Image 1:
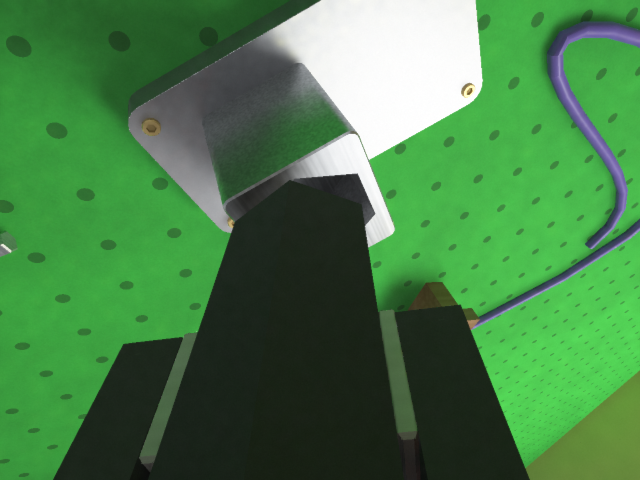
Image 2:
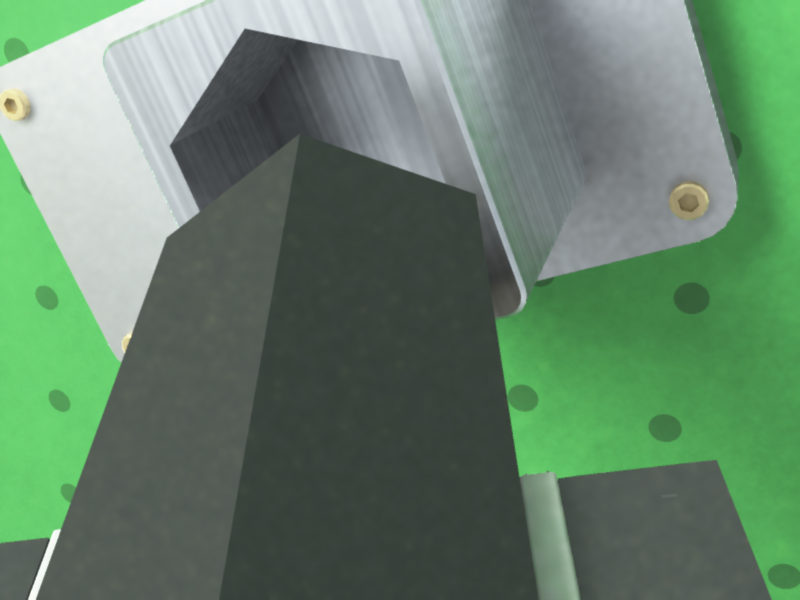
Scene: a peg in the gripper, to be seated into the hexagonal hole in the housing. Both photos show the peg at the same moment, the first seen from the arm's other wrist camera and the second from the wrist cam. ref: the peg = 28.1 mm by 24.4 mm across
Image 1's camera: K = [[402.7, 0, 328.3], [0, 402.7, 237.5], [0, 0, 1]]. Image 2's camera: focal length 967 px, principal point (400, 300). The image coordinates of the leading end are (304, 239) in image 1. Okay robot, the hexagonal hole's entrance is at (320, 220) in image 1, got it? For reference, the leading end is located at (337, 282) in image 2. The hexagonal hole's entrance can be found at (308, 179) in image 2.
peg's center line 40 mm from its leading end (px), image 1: (291, 431)
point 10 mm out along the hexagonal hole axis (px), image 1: (335, 250)
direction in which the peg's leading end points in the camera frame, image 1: [-0.01, -0.57, 0.82]
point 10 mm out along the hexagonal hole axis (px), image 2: (260, 216)
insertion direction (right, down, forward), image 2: [0.31, -0.41, 0.86]
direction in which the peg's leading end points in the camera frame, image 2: [-0.01, -0.57, 0.82]
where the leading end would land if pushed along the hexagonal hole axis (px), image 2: (376, 240)
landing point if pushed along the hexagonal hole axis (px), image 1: (291, 209)

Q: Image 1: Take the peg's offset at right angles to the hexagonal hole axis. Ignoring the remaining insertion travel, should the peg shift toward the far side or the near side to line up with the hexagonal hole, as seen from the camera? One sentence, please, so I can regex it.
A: It should shift toward the far side.

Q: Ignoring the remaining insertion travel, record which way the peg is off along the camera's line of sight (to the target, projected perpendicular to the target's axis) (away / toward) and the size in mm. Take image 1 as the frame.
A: Toward, 6.8 mm

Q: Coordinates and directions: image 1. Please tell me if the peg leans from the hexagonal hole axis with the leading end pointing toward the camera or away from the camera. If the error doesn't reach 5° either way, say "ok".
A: away

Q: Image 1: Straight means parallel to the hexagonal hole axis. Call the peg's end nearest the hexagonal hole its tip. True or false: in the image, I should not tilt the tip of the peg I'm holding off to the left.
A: False

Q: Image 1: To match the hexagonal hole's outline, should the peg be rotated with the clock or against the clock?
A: against

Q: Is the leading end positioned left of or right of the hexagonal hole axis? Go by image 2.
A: right

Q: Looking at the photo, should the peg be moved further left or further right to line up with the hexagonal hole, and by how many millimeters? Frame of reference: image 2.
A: Further left, 6.5 mm
